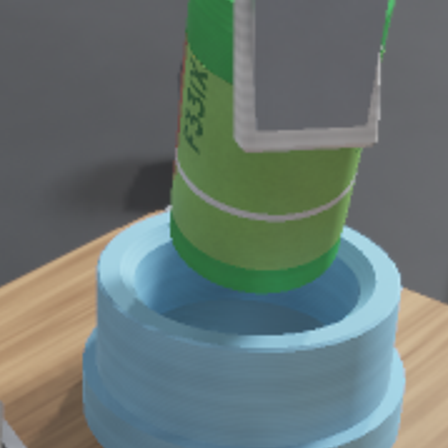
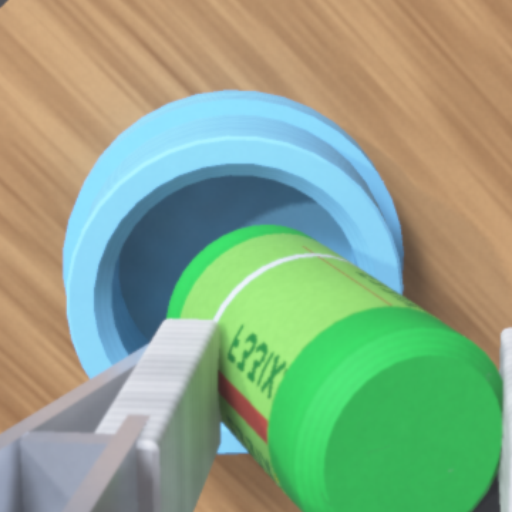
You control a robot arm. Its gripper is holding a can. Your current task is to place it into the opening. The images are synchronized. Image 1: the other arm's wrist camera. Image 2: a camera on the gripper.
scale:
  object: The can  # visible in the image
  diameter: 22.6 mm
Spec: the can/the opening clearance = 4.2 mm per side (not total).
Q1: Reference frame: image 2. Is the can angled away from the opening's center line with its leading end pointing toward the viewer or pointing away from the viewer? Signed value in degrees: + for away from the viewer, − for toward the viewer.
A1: -1

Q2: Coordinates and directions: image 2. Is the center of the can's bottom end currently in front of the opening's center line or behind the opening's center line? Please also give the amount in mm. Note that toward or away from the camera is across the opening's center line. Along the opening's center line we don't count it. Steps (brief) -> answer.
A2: Image 2: leading end at [252, 311], opening at [237, 300]
Image 1: leading end at [252, 240], opening at [246, 268]
Let g be the gap along the axis, d the offset away from image 2's camera, and s the offset to the right in image 2
s ≈ 1.7 mm
In image 2 it looks 1.5 mm out along the axis: 0.31 g + 0.95 d - 0.02 s = 1.5
In image 1 it looks 3.9 mm out along the axis: 0.88 g - 0.11 d - 0.47 s = 3.9
Solving: g = 5.3 mm, d = -0.1 mm
Final answer: In front, 0.1 mm

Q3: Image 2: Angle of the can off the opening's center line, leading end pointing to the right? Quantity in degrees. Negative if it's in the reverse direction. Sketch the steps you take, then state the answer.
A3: Leading end at [252, 311]
30 mm back along its center line: [356, 399]
If it were straight, that would be at [259, 409]
The difference has a component of 97.7 px to the right
At about 10.06 px/mm, that's 97.7 / 10.06 = 9.7 mm
Its rear end leans asin(9.7 / 30) = 19° that way, so its leading end points to the left
Final answer: -19
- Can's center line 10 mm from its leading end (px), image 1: [260, 187]
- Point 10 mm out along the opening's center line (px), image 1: [249, 203]
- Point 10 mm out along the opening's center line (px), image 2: [238, 327]
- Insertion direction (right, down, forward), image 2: [-0.15, -0.21, 0.97]
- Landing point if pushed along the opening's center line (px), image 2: [251, 297]
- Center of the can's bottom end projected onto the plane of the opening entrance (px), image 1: [250, 274]
